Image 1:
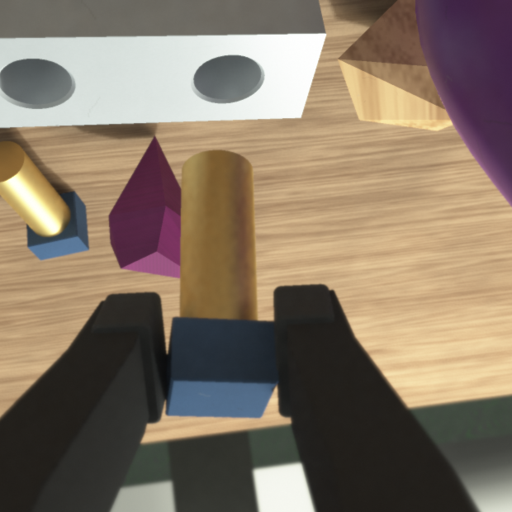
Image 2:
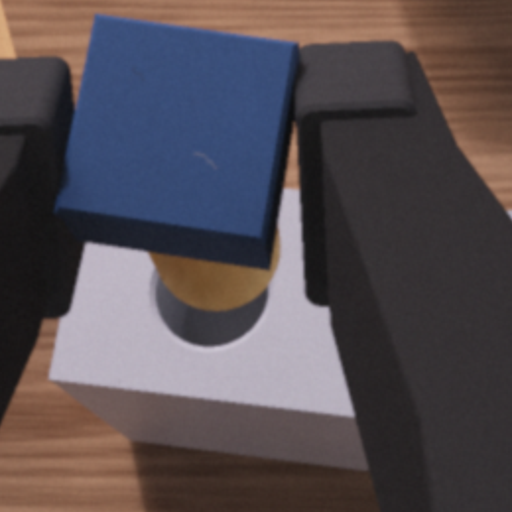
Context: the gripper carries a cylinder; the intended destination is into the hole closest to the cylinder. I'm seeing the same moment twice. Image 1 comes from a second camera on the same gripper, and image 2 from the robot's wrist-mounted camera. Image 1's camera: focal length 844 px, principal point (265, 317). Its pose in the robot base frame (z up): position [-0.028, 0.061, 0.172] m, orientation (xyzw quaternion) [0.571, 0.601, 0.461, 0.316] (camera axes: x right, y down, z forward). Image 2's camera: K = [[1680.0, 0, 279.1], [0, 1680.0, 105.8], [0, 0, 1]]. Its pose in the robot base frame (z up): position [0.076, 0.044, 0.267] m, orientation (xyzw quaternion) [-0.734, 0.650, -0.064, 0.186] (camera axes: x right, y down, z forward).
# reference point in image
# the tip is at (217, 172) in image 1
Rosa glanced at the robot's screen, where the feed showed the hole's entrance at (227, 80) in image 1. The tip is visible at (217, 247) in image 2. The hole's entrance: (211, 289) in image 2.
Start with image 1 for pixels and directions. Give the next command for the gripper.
Tilt the cylinder's tail end 6.4 degrees to the right and 4.5 degrees further from the camera, pivoting on its tip. Move the cylinder 5.4 mm to the right and 1.9 mm further from the camera. Then guide it straight in.
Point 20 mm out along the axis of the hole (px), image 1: (239, 153)
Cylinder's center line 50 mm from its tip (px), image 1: (219, 386)
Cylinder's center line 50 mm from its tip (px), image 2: (180, 133)
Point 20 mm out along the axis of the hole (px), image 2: (181, 248)
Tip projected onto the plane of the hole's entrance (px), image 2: (250, 299)
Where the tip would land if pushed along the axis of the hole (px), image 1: (203, 78)
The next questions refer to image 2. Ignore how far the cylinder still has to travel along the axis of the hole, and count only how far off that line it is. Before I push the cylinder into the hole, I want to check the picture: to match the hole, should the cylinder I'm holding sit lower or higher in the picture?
higher
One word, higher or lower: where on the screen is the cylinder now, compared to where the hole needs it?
lower
